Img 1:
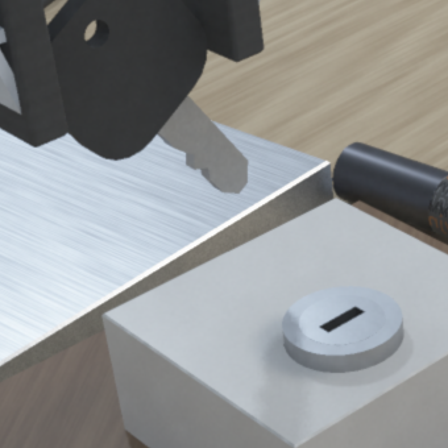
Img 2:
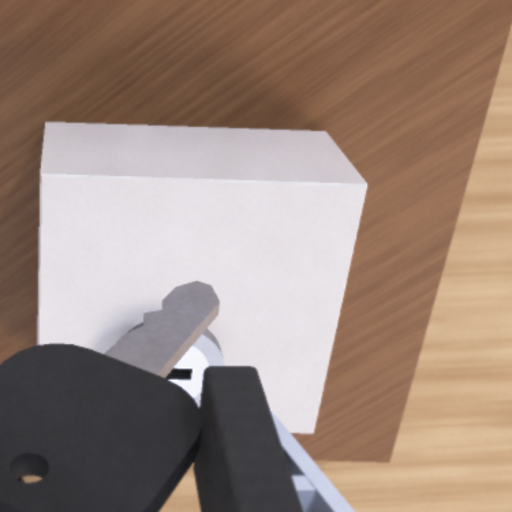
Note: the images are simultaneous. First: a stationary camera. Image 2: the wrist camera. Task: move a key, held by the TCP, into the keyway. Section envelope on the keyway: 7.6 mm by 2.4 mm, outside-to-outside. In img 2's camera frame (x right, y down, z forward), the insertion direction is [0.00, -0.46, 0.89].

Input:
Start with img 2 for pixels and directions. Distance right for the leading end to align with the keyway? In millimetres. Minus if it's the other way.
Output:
-7.6
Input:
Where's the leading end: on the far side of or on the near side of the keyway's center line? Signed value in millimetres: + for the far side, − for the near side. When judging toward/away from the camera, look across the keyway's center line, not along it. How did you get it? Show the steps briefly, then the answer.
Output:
Img 2: leading end at [203, 289], keyway at [169, 373]
Img 1: leading end at [239, 185], keyway at [342, 319]
Let g be the gap along the axis, d the offset away from img 2's camera, and s the offset to the right in img 2
s ≈ 7.6 mm
In img 2 it looks -10.7 mm out along the axis: 0.61 g + 0.79 d - 0.04 s = -10.7
In img 1 it looks 23.0 mm out along the axis: 0.82 g - 0.34 d + 0.45 s = 23.0
Solving: g = 14.0 mm, d = -23.9 mm
Answer: -23.9
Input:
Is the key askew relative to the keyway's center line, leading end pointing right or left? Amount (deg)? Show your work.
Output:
Leading end at [203, 289]
30 mm back along its center line: [89, 413]
If it were straight, that would be at [242, 436]
The difference has a component of 146.1 px left
At about 9.21 px/mm, that's 146.1 / 9.21 = 15.9 mm
Its back end leans asin(15.9 / 30) = 32° that way, so its leading end points right
Answer: Right, 32°
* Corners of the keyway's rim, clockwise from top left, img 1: [318, 327], [355, 306], [365, 312], [328, 333]
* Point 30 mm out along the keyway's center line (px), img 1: [325, 148]
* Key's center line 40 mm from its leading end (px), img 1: [97, 37]
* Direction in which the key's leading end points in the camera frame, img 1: [0.39, 0.48, 0.78]
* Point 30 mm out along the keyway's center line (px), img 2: [191, 509]
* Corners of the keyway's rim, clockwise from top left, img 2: [147, 367], [192, 368], [191, 380], [146, 378]
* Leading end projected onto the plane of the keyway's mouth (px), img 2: [190, 242]
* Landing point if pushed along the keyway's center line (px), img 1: [249, 258]
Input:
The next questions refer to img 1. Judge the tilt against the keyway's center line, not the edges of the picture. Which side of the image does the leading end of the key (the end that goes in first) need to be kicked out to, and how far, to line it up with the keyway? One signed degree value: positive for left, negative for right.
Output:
24°
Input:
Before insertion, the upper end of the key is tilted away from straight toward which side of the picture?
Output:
Left
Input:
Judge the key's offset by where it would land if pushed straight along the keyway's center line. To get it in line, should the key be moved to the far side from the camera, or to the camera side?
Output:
To the camera side, 20.9 mm.
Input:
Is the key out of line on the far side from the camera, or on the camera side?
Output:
On the far side from the camera, 20.9 mm.
